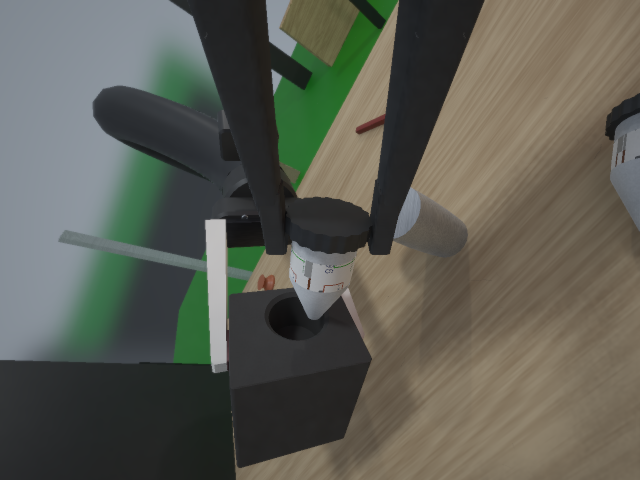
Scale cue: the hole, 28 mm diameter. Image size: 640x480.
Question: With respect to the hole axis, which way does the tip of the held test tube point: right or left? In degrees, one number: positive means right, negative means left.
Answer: 0
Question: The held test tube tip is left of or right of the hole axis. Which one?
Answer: Right
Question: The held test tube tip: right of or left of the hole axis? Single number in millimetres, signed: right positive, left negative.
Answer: 8.2
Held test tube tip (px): [313, 314]
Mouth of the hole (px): [297, 313]
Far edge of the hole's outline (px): [300, 294]
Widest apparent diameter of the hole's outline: 57 px
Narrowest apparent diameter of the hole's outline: 43 px
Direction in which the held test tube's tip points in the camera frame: [-0.12, 0.85, 0.52]
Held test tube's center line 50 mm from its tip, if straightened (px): [327, 227]
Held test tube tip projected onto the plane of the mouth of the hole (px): [313, 314]
